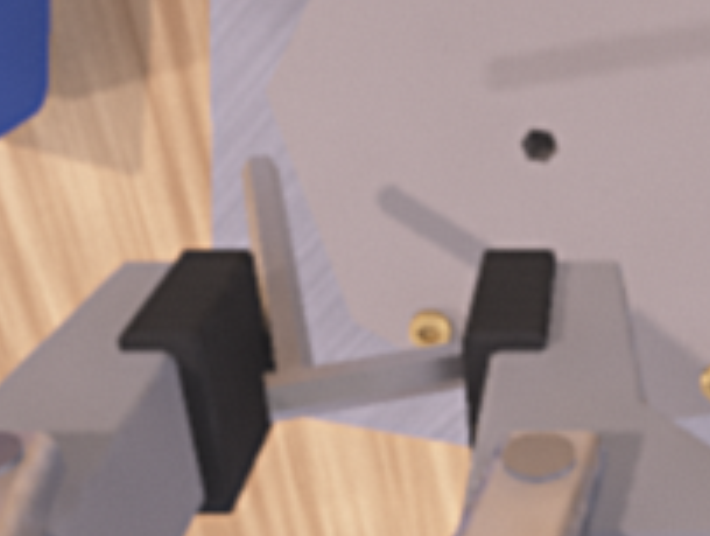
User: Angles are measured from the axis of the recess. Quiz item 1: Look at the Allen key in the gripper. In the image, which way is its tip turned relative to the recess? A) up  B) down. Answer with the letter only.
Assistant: A
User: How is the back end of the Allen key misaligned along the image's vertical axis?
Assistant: Tilted down
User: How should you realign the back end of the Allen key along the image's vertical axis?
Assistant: Tilt it up
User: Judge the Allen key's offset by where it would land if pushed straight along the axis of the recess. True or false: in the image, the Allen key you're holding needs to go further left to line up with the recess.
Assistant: False
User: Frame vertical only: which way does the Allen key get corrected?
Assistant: Toward the bottom
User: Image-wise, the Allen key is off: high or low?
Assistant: High
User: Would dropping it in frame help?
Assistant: Yes
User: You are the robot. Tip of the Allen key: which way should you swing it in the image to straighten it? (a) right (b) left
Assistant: a
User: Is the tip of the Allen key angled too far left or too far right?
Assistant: Too far left
